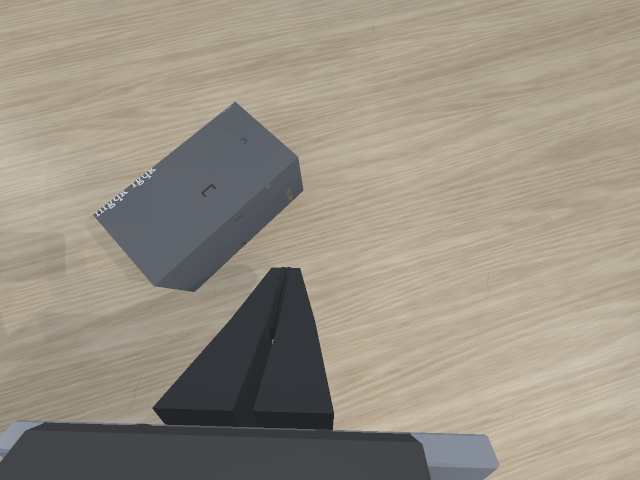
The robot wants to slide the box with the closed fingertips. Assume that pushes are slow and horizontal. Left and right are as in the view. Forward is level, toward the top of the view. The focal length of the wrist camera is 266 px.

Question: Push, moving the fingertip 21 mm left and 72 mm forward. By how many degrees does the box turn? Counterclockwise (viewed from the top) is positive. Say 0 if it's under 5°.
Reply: 40

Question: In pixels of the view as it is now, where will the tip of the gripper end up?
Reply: (250, 132)

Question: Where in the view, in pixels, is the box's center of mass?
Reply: (214, 200)
